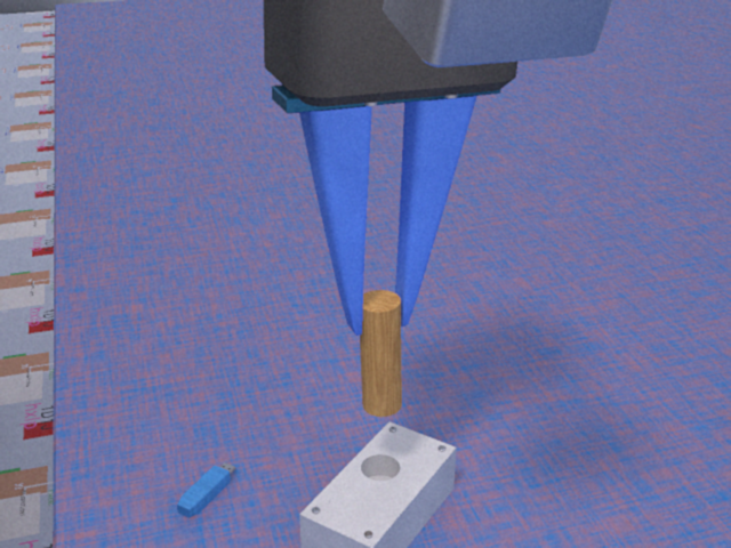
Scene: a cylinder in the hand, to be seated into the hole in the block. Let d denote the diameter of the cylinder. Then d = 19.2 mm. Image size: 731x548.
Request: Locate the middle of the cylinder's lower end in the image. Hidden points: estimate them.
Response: [382, 404]
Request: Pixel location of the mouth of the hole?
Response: [380, 467]
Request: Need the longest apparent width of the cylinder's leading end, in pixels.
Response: 40 px
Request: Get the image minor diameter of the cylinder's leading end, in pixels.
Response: 24 px
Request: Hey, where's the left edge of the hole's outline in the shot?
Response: [360, 467]
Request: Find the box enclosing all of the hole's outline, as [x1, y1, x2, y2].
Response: [360, 454, 400, 480]
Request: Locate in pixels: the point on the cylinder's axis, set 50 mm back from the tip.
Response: [379, 317]
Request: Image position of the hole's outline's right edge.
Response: [400, 467]
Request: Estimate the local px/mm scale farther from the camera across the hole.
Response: 1.3
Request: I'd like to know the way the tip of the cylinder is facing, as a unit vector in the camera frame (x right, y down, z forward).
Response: [0.03, 0.87, 0.50]
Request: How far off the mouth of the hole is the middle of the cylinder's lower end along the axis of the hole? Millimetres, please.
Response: 39 mm
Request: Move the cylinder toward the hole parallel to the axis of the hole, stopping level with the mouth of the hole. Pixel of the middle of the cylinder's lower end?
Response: [381, 466]
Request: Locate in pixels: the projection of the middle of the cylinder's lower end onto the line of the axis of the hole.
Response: [381, 405]
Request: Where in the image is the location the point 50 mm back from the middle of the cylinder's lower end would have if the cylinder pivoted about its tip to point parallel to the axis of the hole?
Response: [383, 316]
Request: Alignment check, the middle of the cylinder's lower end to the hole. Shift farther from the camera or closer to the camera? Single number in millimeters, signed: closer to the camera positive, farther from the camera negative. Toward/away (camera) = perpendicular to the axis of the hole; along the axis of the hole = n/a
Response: 1
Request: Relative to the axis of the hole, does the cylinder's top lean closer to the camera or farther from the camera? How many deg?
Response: closer, 1°
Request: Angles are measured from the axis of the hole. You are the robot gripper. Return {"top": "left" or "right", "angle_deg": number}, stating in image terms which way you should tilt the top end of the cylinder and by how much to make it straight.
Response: {"top": "right", "angle_deg": 2}
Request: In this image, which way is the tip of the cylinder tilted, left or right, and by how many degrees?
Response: Right, 2 degrees
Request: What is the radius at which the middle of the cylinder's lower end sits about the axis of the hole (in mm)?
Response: 1 mm
